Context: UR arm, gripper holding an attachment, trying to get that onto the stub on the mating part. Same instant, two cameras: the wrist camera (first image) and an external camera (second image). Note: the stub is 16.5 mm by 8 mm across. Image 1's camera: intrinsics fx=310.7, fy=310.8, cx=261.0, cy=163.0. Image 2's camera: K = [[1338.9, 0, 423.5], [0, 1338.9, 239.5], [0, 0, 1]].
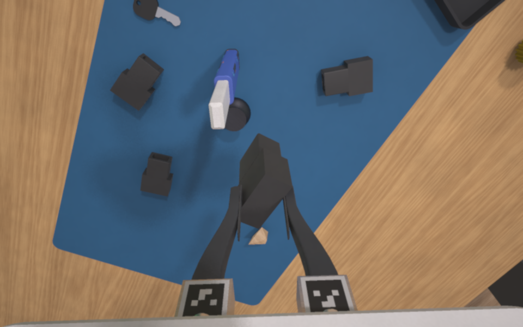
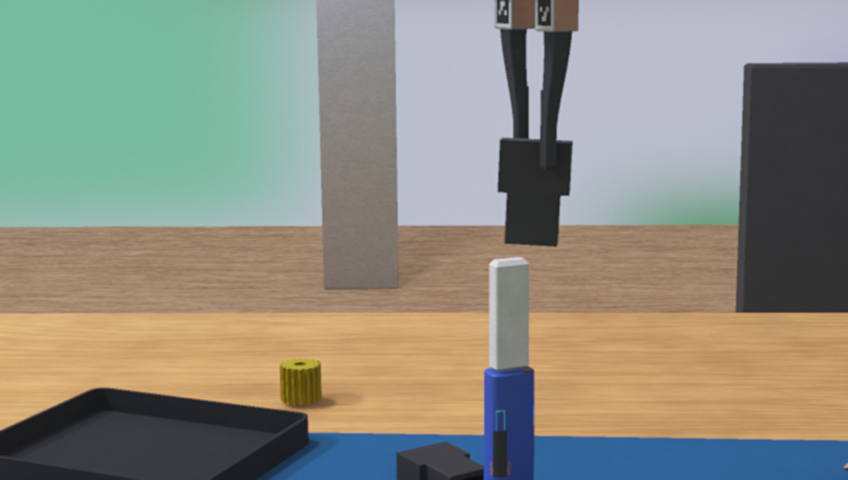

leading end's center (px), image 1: (259, 152)
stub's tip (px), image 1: (216, 117)
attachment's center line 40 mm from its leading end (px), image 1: (261, 194)
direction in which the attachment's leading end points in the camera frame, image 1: [-0.03, -0.56, 0.83]
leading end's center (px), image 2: (531, 242)
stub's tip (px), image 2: (509, 259)
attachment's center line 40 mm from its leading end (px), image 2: (535, 155)
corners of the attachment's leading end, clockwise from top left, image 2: (506, 238), (558, 241), (557, 247), (503, 243)
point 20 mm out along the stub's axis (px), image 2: (509, 213)
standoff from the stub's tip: 0.10 cm
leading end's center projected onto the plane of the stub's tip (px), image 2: (531, 244)
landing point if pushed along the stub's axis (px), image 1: (259, 152)

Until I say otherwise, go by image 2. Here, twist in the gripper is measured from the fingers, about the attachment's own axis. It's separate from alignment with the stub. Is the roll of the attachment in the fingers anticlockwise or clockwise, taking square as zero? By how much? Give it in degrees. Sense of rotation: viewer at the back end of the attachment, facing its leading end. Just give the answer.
clockwise, 32 deg

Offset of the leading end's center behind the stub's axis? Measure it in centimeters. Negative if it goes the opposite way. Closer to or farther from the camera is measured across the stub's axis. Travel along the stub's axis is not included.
3.24

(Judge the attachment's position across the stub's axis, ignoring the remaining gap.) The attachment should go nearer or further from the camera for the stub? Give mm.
Nearer, 32.4 mm.

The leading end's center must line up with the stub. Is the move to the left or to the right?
left

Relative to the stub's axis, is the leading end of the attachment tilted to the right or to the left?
left

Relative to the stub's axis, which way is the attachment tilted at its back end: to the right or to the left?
right

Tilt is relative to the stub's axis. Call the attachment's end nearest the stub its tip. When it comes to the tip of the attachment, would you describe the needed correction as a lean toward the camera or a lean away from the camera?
Away

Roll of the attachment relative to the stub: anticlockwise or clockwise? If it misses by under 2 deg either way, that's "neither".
clockwise
